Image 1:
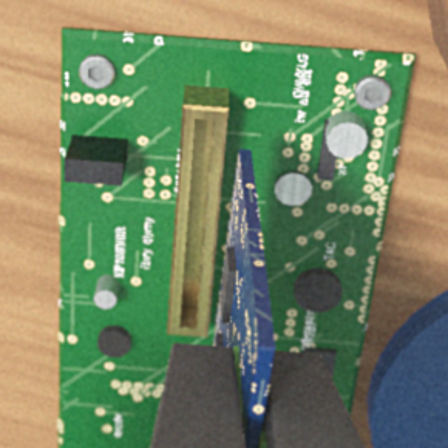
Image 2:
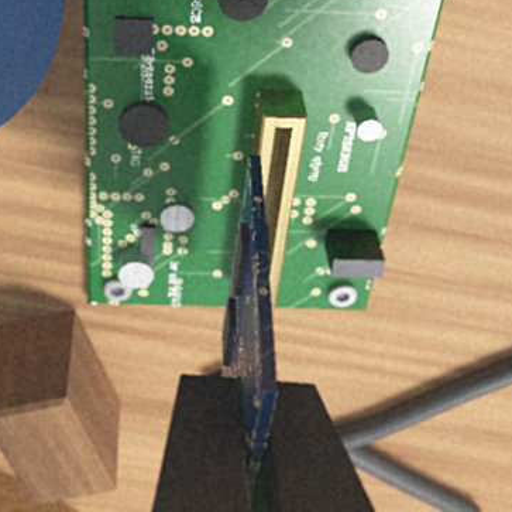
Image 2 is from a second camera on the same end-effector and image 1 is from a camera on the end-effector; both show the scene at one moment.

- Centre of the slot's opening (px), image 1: [195, 229]
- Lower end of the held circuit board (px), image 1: [230, 257]
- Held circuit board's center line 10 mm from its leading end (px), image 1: [233, 300]
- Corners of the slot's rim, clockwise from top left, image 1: [195, 118], [214, 120], [196, 328], [179, 327]
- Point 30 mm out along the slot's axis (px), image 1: [186, 364]
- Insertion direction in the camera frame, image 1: [0.05, -0.45, 0.89]
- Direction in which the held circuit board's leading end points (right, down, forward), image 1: [0.01, -0.45, 0.89]
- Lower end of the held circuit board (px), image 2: [239, 248]
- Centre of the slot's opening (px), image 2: [269, 222]
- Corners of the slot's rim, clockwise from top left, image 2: [274, 126], [293, 127], [265, 305], [249, 304]
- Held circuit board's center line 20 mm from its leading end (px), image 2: [243, 350]
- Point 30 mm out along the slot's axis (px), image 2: [292, 375]
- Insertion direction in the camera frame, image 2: [-0.02, -0.61, 0.79]
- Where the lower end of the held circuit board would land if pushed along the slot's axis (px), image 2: [237, 221]
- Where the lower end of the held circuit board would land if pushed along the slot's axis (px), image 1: [230, 233]
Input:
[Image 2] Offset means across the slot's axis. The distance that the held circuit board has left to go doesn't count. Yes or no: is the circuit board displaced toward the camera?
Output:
Yes
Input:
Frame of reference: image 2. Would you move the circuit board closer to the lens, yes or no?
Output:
No
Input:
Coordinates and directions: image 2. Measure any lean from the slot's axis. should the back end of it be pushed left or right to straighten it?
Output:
right
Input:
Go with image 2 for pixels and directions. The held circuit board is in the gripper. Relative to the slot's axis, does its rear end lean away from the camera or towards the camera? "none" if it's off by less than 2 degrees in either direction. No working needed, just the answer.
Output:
none
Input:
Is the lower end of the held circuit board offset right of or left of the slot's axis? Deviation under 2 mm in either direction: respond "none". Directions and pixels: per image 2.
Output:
Left
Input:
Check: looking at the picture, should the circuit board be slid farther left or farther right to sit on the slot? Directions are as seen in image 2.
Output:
Farther right
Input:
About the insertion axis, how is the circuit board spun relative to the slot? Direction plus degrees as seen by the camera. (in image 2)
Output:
CW 2°
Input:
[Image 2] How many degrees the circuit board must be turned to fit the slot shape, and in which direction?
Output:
2° counterclockwise
